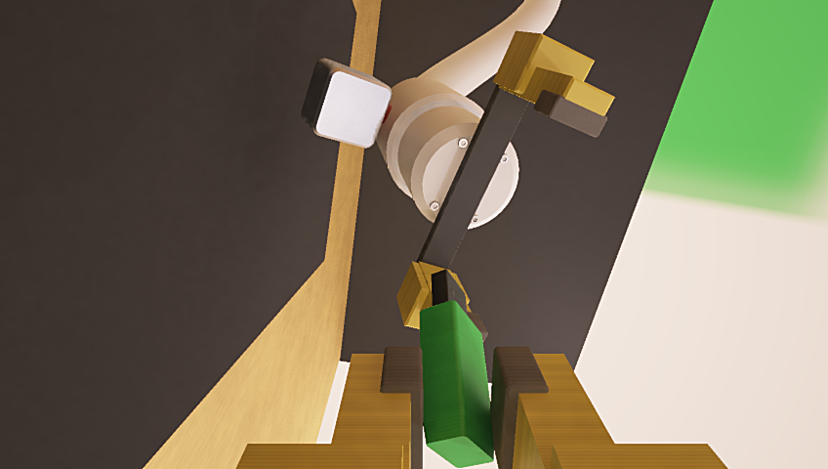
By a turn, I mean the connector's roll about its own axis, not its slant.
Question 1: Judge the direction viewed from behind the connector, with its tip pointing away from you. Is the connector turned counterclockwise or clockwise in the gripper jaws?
counterclockwise
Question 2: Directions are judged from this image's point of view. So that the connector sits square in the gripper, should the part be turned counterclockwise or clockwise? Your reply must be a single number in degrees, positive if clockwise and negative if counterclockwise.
29
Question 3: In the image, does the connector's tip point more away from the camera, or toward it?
away
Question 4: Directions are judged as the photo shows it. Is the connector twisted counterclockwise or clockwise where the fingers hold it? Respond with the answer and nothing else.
counterclockwise
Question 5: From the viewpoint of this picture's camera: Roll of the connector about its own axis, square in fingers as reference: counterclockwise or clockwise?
counterclockwise
